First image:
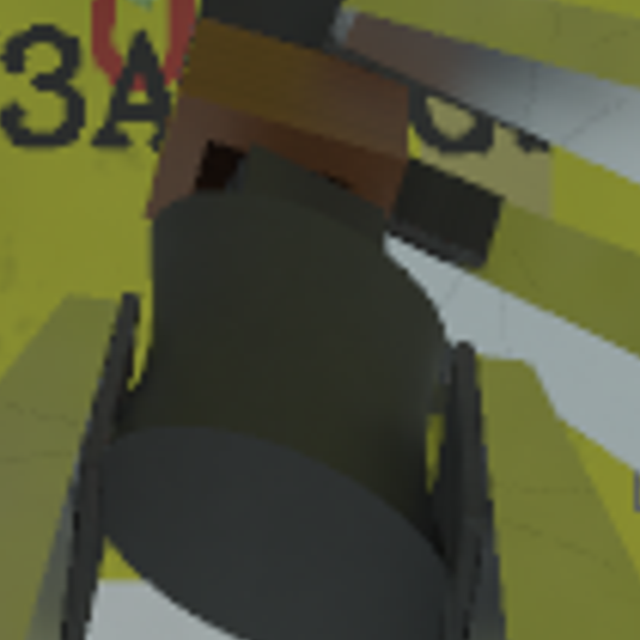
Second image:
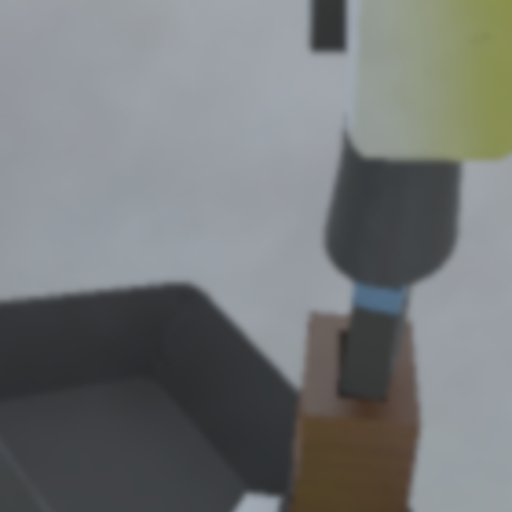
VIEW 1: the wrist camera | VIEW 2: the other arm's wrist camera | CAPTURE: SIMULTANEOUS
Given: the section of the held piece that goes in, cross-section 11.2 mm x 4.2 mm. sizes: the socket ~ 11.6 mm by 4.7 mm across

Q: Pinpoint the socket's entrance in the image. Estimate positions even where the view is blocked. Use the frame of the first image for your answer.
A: (274, 189)
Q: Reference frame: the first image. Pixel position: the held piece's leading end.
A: (305, 197)
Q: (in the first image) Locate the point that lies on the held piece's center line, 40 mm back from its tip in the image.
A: (276, 516)
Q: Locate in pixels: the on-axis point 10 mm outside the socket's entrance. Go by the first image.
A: (266, 253)
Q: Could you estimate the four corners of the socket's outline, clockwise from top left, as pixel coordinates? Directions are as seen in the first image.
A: (207, 139), (358, 184), (340, 239), (190, 195)
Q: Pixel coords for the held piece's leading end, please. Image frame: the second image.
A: (372, 365)
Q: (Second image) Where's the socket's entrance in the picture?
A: (361, 364)
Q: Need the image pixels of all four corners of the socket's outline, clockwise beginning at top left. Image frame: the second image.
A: (337, 329), (384, 333), (387, 402), (337, 397)
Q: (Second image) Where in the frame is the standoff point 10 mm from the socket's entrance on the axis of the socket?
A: (373, 273)
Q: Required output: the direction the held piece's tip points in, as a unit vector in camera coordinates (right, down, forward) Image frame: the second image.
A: [-0.10, 0.92, 0.38]
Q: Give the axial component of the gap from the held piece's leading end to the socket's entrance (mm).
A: 1.4 mm
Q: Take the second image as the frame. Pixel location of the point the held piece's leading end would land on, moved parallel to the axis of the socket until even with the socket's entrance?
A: (371, 378)
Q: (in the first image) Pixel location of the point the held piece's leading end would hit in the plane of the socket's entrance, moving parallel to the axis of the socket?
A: (306, 188)
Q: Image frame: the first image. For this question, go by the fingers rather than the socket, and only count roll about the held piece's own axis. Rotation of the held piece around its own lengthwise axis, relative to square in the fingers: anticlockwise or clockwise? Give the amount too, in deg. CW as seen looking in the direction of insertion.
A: Clockwise, 20°
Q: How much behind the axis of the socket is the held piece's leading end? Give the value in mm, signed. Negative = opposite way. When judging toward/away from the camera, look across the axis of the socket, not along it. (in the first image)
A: -0.4
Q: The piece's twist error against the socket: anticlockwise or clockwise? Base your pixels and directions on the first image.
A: The twist error is clockwise.
